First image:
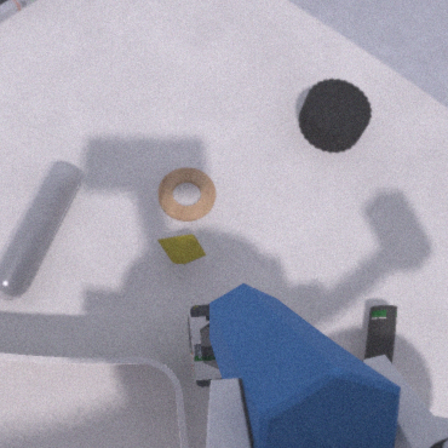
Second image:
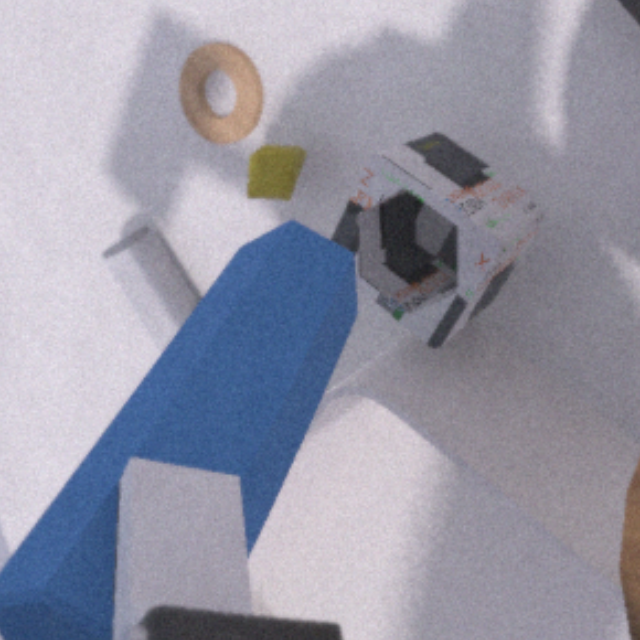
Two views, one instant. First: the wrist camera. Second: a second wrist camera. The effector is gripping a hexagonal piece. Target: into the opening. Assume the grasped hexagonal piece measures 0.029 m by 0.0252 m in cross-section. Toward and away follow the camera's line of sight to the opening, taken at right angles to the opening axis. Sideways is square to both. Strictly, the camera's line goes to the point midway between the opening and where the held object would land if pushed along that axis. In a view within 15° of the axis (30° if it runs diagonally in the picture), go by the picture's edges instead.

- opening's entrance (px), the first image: (233, 342)
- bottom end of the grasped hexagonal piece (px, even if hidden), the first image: (243, 318)
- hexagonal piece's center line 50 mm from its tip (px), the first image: (272, 359)
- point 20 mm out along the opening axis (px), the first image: (239, 339)
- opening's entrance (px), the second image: (406, 252)
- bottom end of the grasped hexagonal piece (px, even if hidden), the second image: (300, 277)
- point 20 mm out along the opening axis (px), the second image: (365, 276)
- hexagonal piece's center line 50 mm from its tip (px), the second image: (213, 428)
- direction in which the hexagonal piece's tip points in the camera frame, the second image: [0.41, -0.50, 0.77]
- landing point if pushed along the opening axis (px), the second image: (382, 234)
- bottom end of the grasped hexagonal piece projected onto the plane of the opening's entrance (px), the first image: (231, 326)
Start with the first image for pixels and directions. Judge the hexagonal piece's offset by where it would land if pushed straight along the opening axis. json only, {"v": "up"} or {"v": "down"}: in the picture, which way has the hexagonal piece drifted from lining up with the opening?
{"v": "up"}
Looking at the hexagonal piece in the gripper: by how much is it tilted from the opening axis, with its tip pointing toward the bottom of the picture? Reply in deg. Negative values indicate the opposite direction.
-21
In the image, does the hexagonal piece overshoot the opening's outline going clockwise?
Yes.
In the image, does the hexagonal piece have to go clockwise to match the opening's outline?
No.
